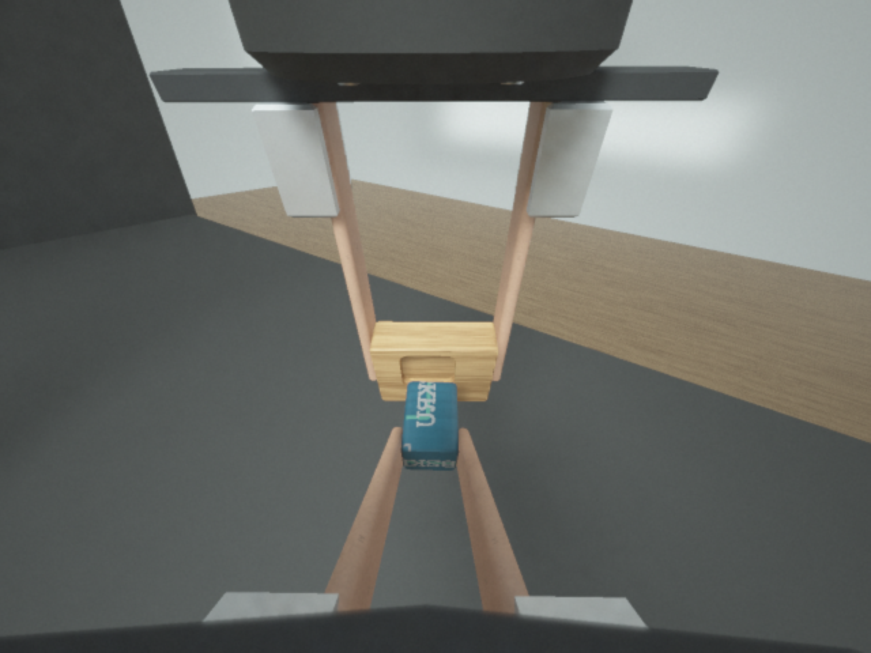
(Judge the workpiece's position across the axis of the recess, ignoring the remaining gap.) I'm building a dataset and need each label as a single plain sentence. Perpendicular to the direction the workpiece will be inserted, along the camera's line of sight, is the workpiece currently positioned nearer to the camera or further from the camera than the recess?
It is positioned further from the camera.
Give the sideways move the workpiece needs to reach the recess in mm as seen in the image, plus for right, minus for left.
-2 mm
